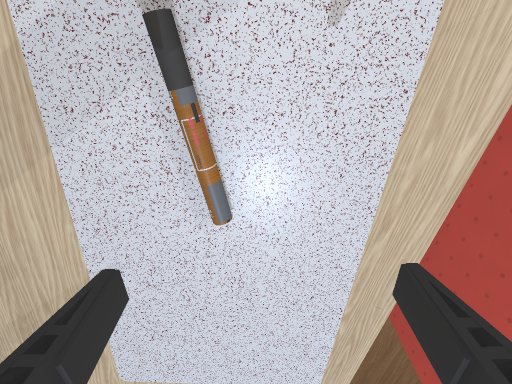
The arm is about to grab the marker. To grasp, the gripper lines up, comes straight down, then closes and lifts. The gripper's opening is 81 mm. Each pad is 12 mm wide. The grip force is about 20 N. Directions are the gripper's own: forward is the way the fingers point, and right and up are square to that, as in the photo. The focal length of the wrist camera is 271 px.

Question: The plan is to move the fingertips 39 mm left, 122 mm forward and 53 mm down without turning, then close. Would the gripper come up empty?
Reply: No.

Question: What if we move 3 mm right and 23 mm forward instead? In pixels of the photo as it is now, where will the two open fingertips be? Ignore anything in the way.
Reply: (157, 237) and (374, 233)

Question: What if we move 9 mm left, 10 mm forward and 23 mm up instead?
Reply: (87, 203) and (365, 197)
